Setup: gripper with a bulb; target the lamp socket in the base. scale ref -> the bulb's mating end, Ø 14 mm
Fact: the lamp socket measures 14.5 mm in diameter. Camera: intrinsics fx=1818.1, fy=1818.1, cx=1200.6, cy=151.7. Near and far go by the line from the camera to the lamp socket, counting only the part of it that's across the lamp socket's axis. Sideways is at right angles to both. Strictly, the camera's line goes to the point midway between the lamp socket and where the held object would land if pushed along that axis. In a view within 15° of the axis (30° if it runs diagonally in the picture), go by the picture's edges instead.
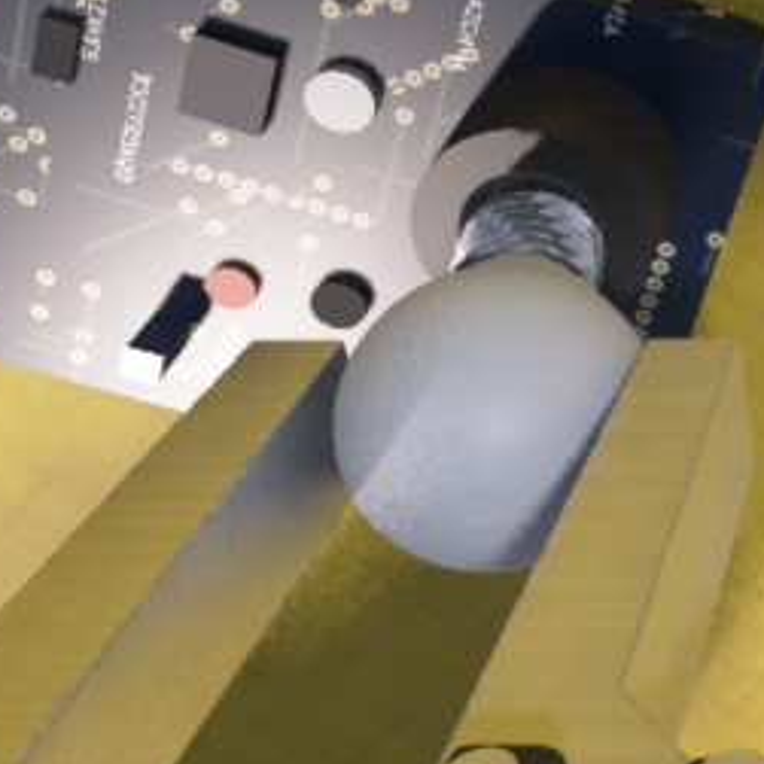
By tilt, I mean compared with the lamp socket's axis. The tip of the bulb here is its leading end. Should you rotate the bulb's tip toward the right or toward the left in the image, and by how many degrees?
Toward the right, 8°
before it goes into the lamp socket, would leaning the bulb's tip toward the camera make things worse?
no
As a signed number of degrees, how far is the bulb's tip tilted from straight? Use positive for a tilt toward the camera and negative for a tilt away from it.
-5°
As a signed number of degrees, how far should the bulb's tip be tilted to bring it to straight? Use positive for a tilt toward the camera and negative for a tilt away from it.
+5°
